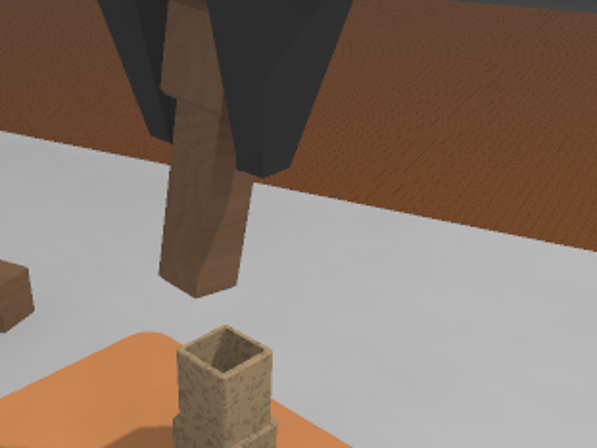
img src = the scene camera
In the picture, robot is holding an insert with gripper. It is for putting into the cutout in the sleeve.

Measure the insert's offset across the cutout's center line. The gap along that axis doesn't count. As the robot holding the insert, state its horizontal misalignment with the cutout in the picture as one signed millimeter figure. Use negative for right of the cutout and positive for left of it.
+6.7 mm
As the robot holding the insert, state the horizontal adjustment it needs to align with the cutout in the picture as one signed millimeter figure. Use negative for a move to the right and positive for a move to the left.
-6.7 mm
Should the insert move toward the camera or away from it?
away
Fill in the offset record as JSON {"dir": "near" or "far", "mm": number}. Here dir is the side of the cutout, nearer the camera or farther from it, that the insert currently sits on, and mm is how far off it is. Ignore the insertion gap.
{"dir": "near", "mm": 6.4}
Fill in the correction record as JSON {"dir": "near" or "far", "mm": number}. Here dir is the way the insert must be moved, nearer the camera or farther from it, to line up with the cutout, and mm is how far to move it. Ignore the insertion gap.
{"dir": "far", "mm": 6.4}
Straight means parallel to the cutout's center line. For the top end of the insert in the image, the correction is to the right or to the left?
left
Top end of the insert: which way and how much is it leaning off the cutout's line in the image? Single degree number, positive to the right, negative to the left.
8.1°
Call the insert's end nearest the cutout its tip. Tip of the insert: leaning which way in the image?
Left
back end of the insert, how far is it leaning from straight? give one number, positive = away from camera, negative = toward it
+3.6°
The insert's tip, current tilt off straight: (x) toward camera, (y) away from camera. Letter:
x
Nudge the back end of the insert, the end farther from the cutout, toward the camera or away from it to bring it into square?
Toward the camera
